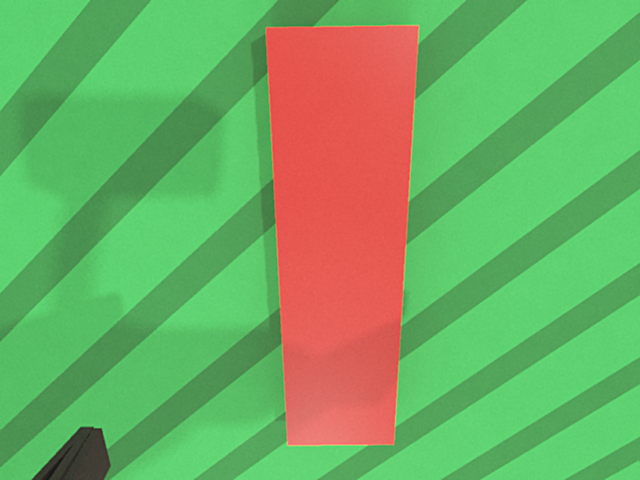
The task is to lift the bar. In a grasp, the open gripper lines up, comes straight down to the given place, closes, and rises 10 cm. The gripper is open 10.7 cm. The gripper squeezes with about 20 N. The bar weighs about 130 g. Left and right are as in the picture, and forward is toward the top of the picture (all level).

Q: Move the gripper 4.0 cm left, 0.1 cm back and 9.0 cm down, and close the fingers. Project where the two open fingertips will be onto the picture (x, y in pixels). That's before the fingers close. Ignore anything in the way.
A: (101, 259) and (384, 257)

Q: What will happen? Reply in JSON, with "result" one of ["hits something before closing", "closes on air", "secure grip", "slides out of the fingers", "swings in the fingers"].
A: {"result": "hits something before closing"}
